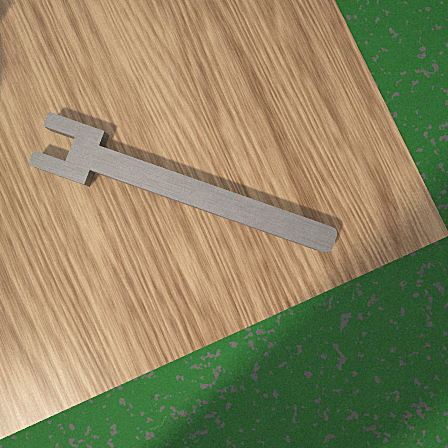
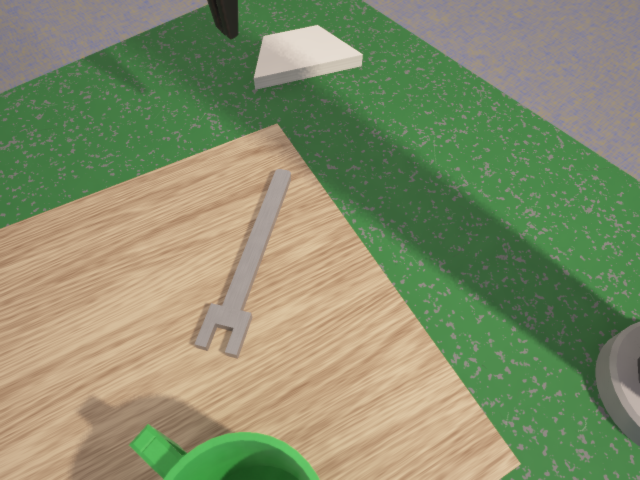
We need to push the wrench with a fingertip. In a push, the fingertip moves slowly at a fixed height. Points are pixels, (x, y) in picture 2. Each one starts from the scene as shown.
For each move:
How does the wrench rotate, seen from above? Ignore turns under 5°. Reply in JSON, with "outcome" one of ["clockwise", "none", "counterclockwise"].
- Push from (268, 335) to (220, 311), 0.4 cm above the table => {"outcome": "clockwise"}
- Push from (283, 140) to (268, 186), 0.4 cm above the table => {"outcome": "none"}
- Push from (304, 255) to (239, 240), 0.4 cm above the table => {"outcome": "counterclockwise"}
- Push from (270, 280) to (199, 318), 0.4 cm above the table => {"outcome": "clockwise"}
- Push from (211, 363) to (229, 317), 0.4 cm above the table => {"outcome": "none"}
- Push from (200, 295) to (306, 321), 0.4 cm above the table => {"outcome": "counterclockwise"}
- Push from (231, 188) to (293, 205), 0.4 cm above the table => {"outcome": "clockwise"}
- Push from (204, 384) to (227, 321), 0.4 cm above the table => {"outcome": "none"}
